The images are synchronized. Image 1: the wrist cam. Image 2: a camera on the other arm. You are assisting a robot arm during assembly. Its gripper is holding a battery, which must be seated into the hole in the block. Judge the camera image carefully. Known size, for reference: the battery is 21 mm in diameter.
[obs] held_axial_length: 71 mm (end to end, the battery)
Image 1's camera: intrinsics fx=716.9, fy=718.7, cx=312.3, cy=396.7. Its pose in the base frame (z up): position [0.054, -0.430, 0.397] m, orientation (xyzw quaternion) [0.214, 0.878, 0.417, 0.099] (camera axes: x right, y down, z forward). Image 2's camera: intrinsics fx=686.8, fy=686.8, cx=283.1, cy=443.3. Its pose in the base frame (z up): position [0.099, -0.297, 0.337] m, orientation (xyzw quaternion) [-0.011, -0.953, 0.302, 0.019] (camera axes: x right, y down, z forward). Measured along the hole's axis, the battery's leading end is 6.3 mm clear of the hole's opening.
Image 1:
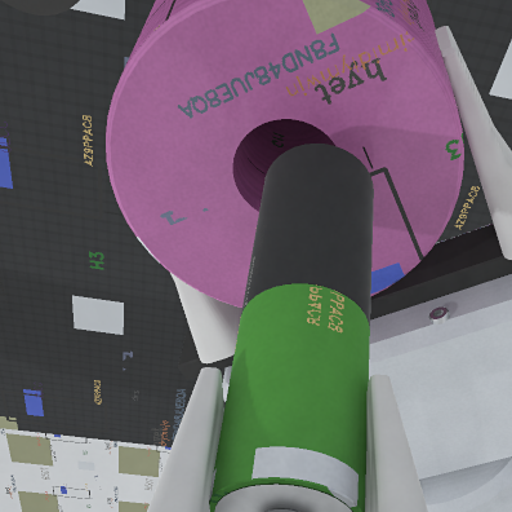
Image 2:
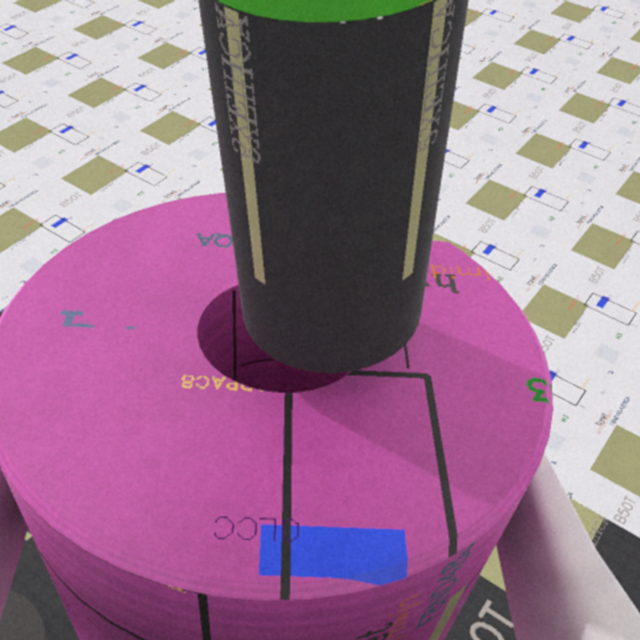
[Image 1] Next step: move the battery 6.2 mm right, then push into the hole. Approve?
No. That move goes the wrong way. Swing the battery's rear end 3 degrees right and 6 degrees to the near side, pivoting on its tip. Move the battery 6.2 mm left. Then guide it straight in.
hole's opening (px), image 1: [287, 172]
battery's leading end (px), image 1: [318, 190]
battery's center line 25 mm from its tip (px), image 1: [309, 282]
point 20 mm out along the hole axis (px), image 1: [283, 230]
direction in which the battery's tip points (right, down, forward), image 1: [0.07, -0.80, 0.60]
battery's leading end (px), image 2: [331, 307]
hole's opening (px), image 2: [282, 330]
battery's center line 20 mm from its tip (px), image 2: [331, 152]
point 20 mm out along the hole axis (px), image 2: [290, 186]
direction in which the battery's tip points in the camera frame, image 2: [0.05, 0.57, 0.82]
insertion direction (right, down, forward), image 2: [-0.04, 0.63, 0.78]
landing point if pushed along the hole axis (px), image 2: [326, 347]
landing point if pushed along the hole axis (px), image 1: [319, 173]

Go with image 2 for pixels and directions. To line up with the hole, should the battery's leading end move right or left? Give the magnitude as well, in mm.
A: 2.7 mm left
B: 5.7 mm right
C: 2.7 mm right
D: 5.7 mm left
D

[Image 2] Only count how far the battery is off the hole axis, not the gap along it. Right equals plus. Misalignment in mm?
5.7 mm
